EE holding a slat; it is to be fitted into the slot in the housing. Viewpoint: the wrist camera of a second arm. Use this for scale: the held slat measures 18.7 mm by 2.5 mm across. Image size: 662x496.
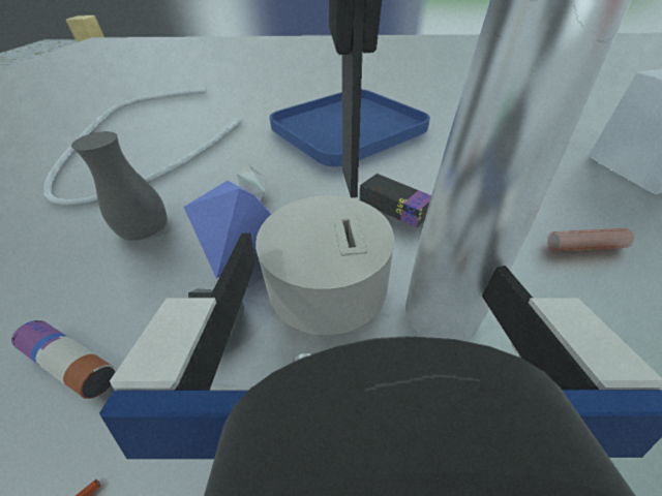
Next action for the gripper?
Shift the slat 9.1 mm farther from the camera. Then guide it straight in.
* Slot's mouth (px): (348, 232)
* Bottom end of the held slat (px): (349, 183)
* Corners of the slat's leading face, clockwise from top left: (342, 171), (348, 170), (357, 197), (350, 198)
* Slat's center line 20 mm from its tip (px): (350, 132)
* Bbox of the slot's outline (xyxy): [342, 219, 356, 247]
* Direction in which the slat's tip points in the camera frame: [0.03, 0.72, 0.70]
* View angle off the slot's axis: 49 deg
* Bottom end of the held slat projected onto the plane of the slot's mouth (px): (348, 245)
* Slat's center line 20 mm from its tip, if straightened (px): (350, 132)
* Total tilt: 0 deg
